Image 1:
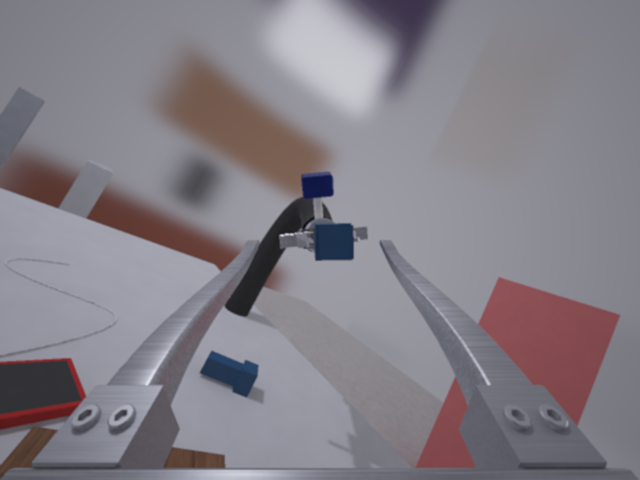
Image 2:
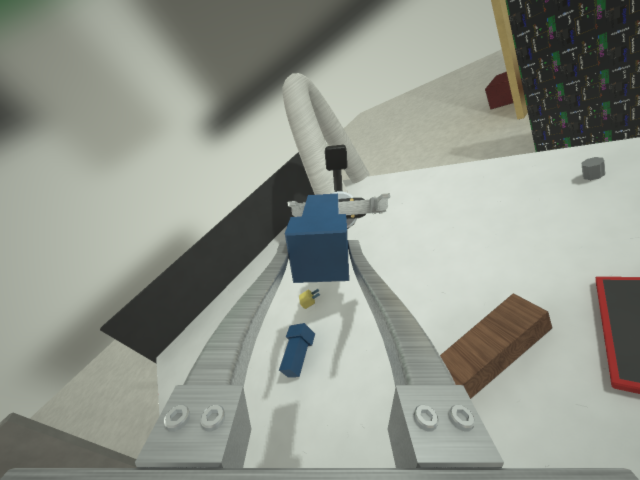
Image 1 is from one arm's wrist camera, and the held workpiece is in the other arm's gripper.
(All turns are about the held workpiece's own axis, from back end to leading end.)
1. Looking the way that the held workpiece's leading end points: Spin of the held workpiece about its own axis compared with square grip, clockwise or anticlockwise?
Anticlockwise

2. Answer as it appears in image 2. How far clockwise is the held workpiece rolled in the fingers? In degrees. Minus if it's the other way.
-5
